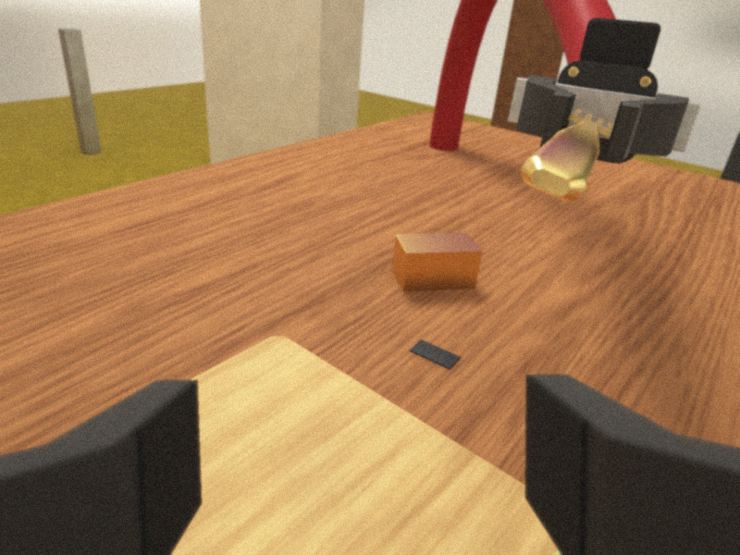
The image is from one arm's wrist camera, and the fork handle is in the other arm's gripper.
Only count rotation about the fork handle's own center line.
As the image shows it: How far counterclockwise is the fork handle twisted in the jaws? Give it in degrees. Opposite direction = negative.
-13
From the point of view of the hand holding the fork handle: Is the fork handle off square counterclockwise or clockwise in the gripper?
Counterclockwise
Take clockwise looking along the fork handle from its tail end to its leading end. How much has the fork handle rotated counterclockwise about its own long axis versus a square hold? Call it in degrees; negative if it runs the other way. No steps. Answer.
13
